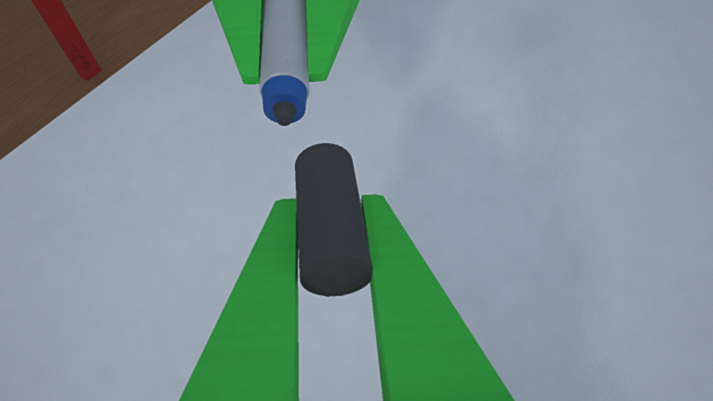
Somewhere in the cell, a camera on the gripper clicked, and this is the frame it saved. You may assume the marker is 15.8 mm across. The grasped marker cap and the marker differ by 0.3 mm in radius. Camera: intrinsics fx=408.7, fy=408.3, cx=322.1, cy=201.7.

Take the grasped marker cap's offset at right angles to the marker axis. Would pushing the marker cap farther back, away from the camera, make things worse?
Yes

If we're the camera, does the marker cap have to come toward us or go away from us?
toward us

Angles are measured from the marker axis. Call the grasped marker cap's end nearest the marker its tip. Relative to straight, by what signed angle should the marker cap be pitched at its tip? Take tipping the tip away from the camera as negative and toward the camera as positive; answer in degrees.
+11°

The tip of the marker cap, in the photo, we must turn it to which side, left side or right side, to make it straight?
right

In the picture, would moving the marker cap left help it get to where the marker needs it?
Yes

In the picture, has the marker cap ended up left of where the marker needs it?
No
